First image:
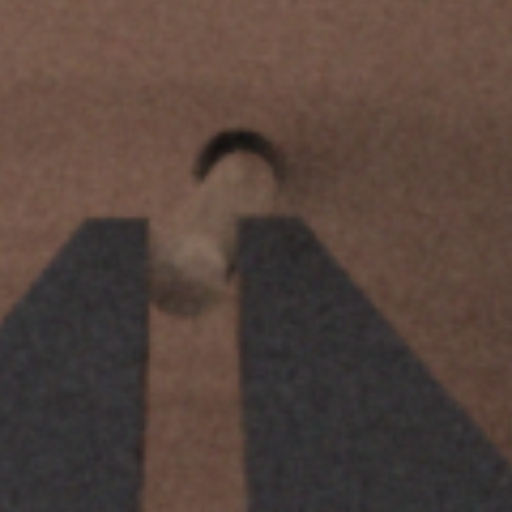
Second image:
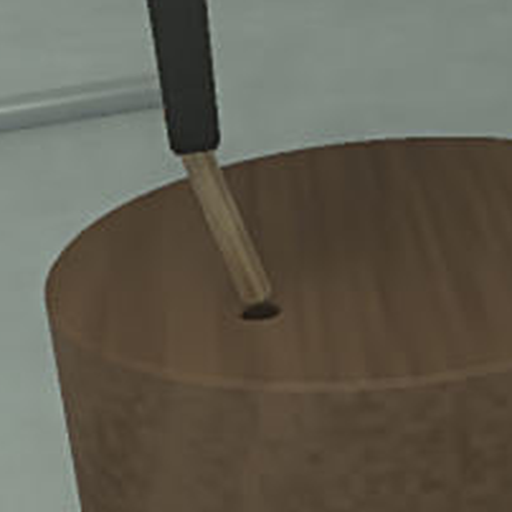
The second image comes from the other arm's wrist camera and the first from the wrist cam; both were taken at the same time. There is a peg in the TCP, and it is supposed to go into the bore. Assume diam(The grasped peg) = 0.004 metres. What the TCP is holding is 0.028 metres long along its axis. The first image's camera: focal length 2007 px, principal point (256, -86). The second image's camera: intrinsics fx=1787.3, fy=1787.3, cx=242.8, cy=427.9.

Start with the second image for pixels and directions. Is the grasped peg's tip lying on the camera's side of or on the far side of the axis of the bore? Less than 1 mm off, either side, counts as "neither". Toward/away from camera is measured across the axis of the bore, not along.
neither

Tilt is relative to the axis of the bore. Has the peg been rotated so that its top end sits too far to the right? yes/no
no

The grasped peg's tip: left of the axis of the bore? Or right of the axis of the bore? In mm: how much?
Left, 0.1 mm

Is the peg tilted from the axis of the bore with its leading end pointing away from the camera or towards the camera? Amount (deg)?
Away, 8°

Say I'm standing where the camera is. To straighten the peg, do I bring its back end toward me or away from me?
Away
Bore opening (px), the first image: (239, 170)
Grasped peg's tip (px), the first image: (242, 184)
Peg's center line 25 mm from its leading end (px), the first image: (192, 263)
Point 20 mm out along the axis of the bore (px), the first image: (249, 322)
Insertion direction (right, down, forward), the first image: [-0.03, -0.28, 0.96]
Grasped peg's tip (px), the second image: (257, 294)
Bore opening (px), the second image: (260, 311)
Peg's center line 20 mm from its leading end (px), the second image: (201, 165)
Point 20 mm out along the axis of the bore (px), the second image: (243, 166)
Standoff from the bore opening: 2.4 mm
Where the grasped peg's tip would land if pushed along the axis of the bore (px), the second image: (259, 311)
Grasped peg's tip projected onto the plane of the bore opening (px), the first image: (241, 168)
